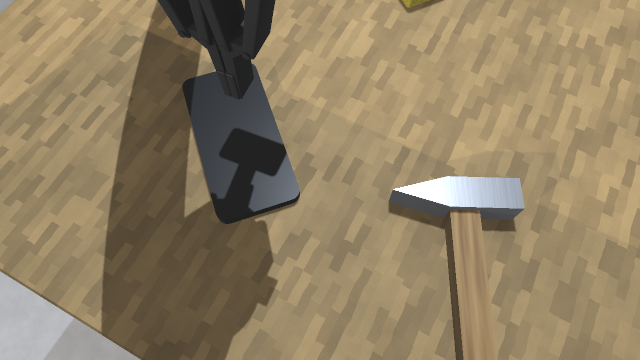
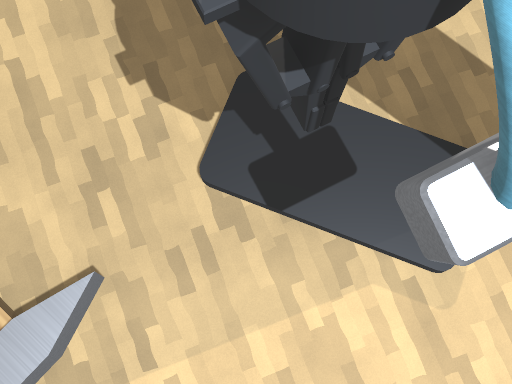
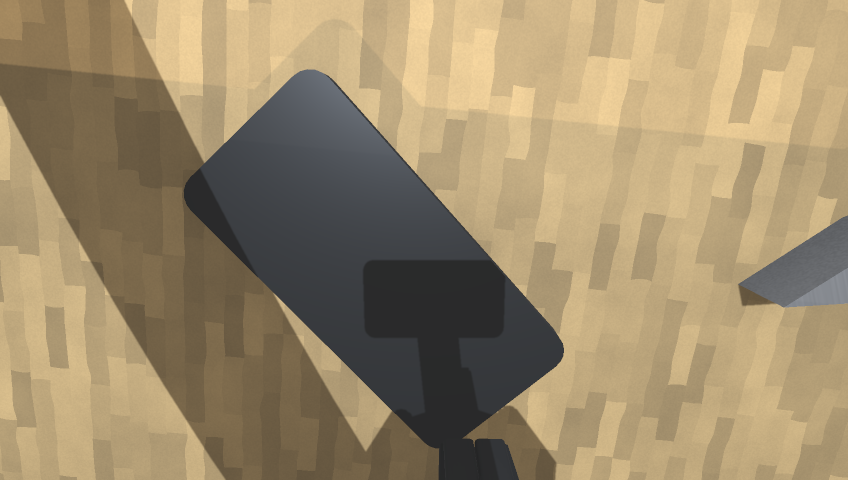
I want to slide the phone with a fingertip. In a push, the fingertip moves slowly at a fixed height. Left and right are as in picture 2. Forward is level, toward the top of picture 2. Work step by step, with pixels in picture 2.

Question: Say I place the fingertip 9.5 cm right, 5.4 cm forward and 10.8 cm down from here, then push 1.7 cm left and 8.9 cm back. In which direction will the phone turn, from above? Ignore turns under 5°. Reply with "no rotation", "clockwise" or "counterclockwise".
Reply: Center of mass: (342, 169)
Path: (448, 87) to (429, 232)
Looking along the push, its line passes 5.5 cm left of the center of mass.
Pushing on the left turns it clockwise.
Answer: clockwise
